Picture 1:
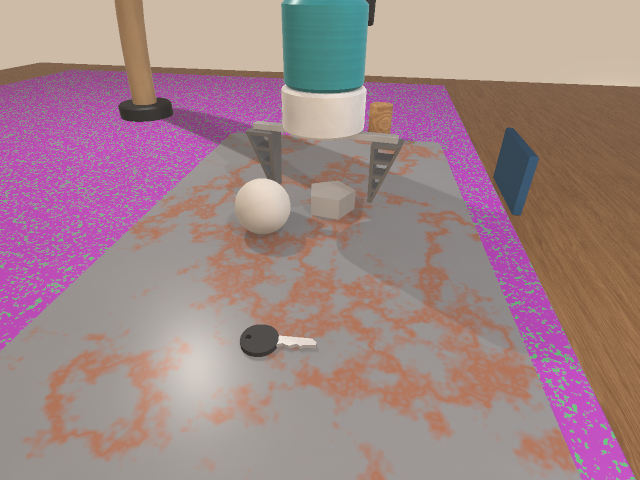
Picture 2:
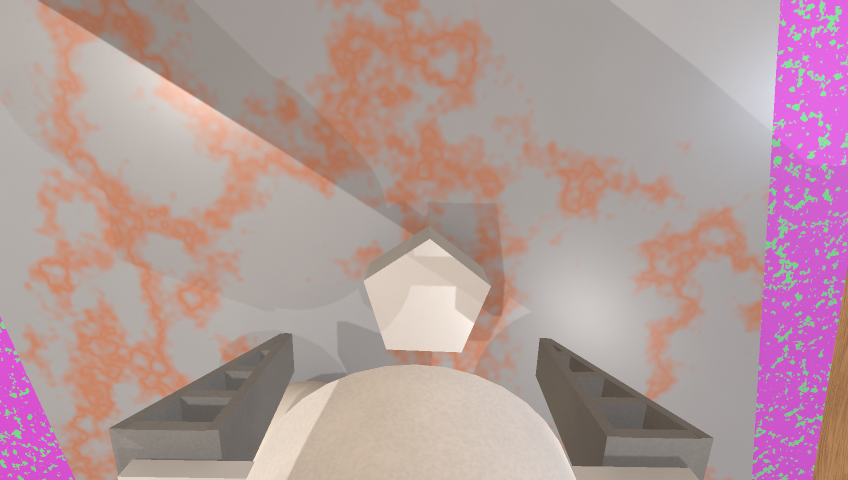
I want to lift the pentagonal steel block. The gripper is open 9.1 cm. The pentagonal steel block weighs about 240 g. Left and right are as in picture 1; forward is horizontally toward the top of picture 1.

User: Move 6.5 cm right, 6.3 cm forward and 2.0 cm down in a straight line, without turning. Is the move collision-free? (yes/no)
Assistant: yes
